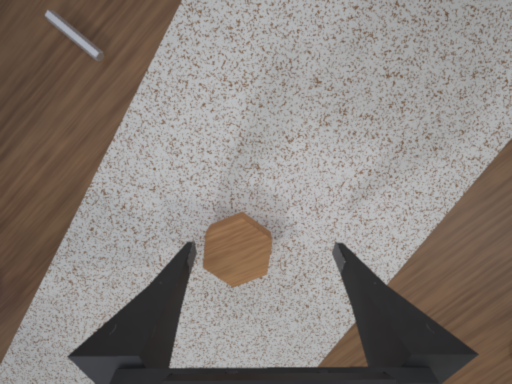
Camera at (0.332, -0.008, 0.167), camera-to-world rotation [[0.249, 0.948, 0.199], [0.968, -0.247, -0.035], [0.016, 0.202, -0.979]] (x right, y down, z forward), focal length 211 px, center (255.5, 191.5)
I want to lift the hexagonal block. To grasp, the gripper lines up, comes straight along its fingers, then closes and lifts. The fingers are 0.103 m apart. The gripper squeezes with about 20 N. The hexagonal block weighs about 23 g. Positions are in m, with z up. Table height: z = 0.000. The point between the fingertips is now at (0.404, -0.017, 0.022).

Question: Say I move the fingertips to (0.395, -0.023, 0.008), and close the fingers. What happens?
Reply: It's held firmly, and lifts cleanly.

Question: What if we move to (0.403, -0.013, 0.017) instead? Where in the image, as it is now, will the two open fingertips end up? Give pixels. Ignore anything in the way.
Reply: (201, 242) and (335, 243)
